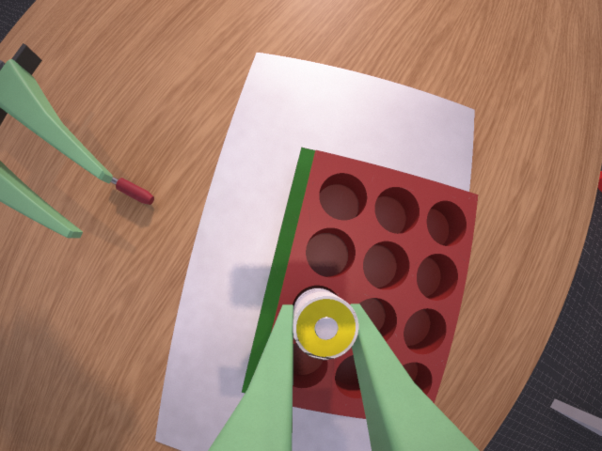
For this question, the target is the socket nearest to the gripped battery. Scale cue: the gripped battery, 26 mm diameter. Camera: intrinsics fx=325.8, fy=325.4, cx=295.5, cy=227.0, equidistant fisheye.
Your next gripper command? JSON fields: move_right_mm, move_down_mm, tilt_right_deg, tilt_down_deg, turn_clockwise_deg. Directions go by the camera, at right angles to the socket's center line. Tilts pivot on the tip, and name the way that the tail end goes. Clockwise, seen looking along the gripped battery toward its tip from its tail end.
{"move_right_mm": 0.3, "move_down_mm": 0.0, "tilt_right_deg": 0, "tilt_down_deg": 0, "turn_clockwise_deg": 0}
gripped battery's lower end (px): (317, 312)
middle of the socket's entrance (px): (317, 310)
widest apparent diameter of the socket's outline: 50 px
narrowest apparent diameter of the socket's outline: 49 px
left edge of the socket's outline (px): (291, 310)
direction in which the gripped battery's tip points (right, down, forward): [0.00, 0.13, 0.99]
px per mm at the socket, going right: 1.8
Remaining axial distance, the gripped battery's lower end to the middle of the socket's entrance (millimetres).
Can't tell exactly from nearly end-on: probably 0 to 15 mm. A side view would help.
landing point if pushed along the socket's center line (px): (316, 310)
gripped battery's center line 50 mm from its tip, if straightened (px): (326, 327)
